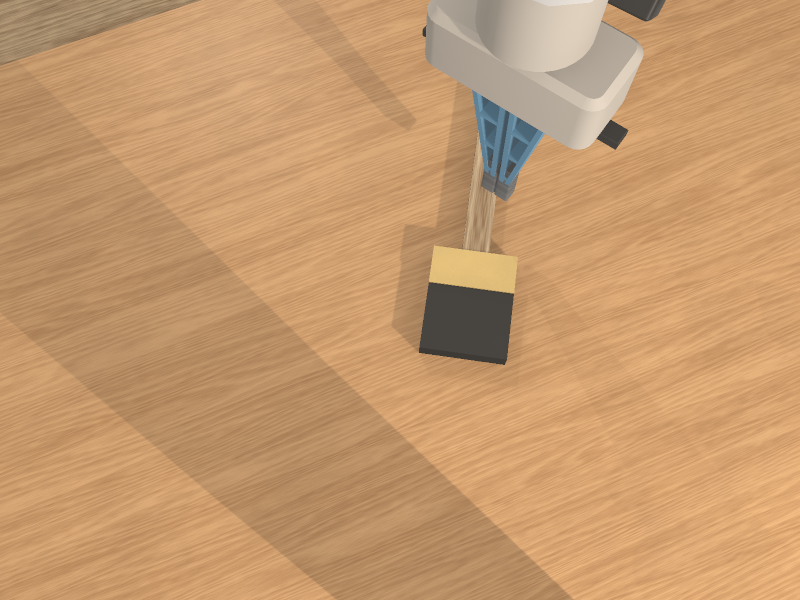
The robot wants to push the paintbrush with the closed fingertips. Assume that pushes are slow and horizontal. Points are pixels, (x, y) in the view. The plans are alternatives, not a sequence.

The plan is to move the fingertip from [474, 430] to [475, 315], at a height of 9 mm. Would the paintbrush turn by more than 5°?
No.

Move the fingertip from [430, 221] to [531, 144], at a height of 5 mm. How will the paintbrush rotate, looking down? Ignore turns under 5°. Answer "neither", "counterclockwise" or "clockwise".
clockwise

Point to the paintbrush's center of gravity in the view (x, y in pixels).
[475, 251]

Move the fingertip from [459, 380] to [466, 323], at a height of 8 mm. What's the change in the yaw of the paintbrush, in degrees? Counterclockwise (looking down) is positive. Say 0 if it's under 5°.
0

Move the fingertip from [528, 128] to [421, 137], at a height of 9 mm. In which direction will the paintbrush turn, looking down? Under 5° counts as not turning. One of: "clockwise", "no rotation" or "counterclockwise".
counterclockwise

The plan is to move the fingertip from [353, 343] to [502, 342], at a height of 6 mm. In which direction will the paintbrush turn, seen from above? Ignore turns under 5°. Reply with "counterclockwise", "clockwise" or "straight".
counterclockwise

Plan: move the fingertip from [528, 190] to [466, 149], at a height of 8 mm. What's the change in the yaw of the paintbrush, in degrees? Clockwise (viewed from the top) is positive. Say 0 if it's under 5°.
-17

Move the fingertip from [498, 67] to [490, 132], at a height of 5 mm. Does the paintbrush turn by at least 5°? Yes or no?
No

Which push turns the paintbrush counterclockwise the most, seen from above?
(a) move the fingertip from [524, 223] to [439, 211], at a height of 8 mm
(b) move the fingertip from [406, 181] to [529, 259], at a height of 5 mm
(a)
